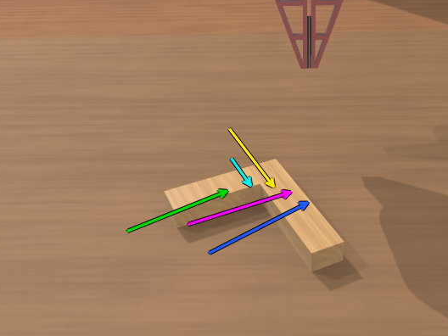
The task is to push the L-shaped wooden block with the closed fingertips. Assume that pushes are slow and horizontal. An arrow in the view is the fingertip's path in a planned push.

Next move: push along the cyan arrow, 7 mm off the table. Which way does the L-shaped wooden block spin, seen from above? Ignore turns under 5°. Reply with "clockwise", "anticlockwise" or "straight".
straight

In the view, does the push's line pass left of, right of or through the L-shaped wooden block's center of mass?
Through it

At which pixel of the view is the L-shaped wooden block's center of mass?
[260, 204]

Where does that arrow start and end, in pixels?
From [232, 159] to [250, 185]
